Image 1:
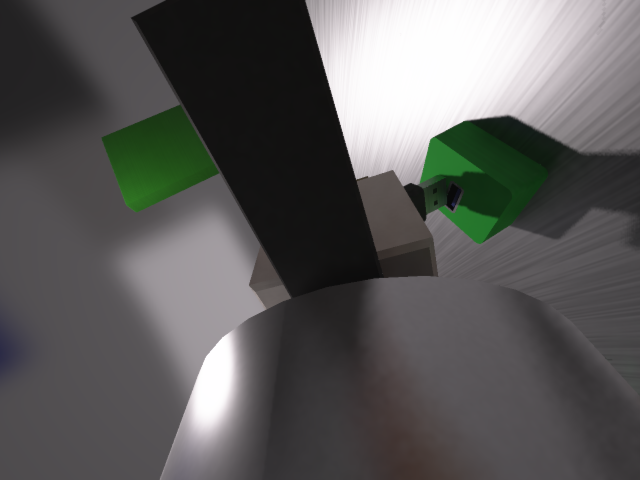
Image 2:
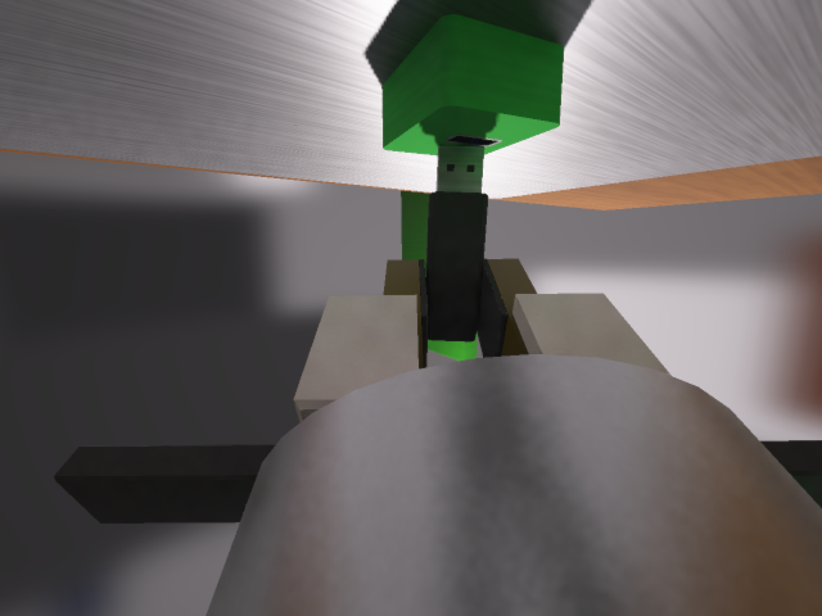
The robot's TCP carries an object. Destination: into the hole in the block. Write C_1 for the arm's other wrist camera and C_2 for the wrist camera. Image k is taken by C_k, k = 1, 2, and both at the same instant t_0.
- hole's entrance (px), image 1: [452, 197]
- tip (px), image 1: [442, 189]
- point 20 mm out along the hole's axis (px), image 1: [411, 221]
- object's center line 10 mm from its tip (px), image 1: [422, 199]
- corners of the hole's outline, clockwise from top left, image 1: [452, 182], [462, 190], [453, 211], [444, 203]
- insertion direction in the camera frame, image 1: [0.86, -0.48, 0.18]
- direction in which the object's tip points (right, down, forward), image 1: [0.88, -0.44, 0.19]
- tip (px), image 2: [460, 147]
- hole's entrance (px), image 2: [473, 140]
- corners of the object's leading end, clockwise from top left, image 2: [439, 144], [485, 145], [481, 150], [437, 148]
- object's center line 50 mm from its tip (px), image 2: [450, 329]
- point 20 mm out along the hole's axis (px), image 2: [471, 221]
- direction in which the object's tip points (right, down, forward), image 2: [0.03, -0.98, -0.19]
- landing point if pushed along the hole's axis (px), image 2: [460, 145]
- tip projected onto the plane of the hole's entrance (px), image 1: [443, 188]

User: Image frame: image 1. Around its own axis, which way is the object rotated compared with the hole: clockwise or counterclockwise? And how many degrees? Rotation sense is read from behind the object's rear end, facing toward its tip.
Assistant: counterclockwise, 25°

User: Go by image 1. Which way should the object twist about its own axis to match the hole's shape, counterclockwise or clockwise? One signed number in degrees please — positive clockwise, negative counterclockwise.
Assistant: 25

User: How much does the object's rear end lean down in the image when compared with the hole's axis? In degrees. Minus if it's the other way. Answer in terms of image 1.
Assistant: -2

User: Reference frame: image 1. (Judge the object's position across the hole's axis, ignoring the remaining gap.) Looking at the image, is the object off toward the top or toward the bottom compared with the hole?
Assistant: It's off toward the top of the image.

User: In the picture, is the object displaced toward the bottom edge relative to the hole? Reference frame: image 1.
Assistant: No

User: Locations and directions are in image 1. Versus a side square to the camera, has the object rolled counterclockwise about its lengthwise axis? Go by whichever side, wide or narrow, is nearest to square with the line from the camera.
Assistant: no

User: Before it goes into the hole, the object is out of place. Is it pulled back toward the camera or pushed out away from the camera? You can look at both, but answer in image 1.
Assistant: Pushed out

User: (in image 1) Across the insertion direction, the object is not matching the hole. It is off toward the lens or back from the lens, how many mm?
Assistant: Back from the lens, 1.9 mm.

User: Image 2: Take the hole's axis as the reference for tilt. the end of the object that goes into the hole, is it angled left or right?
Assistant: right

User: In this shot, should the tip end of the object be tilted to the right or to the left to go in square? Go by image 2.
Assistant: It should be tilted to the left.
